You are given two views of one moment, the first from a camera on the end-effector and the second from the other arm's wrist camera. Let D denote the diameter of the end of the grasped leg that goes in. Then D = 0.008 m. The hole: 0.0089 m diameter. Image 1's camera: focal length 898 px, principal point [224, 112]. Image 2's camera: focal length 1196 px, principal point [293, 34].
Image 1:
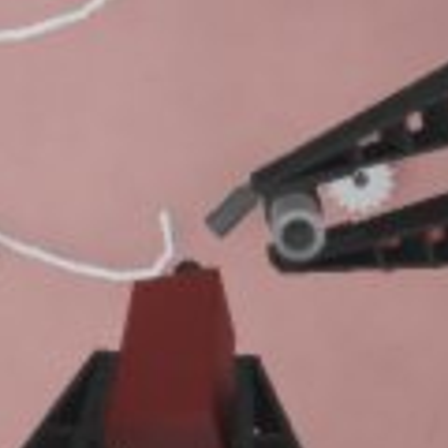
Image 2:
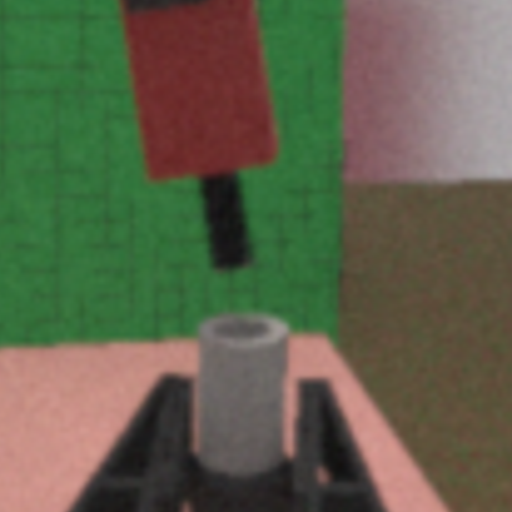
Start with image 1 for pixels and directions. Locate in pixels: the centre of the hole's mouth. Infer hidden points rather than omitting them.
[298, 235]
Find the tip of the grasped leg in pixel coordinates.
[188, 272]
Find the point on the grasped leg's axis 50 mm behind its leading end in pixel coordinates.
[175, 397]
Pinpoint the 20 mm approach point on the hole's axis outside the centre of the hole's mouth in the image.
[303, 261]
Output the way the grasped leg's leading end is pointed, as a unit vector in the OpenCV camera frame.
[0.02, -0.35, 0.94]
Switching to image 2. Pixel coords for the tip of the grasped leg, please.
[233, 266]
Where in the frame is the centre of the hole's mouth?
[243, 329]
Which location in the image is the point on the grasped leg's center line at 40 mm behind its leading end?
[195, 36]
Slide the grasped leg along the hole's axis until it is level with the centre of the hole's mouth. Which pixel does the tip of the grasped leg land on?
[233, 270]
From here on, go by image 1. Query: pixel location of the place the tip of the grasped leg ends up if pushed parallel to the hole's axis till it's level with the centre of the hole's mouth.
[189, 271]
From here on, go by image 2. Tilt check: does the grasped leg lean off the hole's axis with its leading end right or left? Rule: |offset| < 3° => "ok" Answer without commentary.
Right
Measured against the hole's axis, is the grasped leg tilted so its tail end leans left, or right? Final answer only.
Left
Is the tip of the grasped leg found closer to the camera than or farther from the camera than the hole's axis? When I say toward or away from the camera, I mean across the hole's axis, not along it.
Farther
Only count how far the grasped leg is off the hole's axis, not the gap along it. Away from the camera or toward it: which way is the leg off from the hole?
away
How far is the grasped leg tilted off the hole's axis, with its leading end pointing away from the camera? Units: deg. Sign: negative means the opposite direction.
-3
